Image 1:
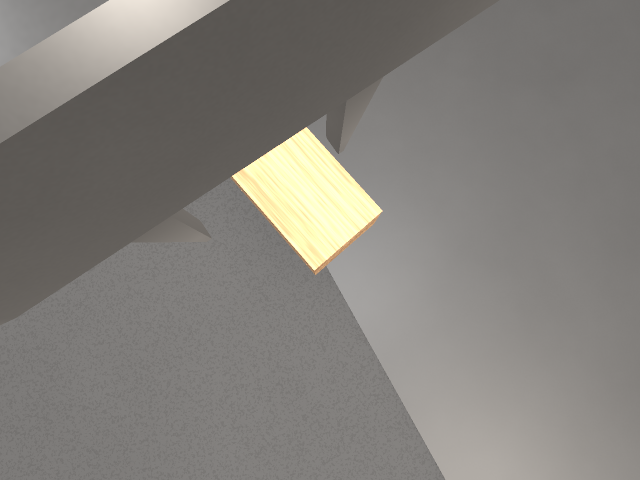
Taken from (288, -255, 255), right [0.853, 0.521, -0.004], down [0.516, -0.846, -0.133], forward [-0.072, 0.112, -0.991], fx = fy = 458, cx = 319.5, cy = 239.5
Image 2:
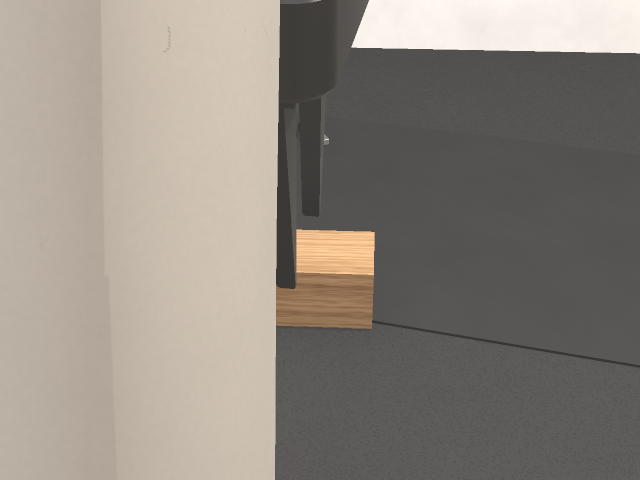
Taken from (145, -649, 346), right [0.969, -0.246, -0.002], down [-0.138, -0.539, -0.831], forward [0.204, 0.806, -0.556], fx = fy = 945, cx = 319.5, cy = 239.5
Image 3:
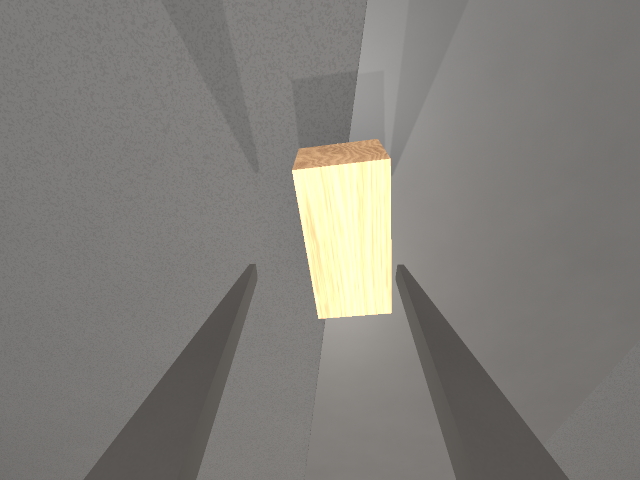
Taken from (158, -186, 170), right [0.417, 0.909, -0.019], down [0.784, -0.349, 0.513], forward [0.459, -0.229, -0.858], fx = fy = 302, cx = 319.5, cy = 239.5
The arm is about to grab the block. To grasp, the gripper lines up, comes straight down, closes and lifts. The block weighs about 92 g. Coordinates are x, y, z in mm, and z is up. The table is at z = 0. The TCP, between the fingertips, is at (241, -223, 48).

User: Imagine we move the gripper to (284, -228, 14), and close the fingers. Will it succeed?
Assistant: Yes

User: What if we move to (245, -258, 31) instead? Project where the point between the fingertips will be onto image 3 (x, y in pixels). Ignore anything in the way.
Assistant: (273, 278)

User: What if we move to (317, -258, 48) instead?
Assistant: (324, 375)
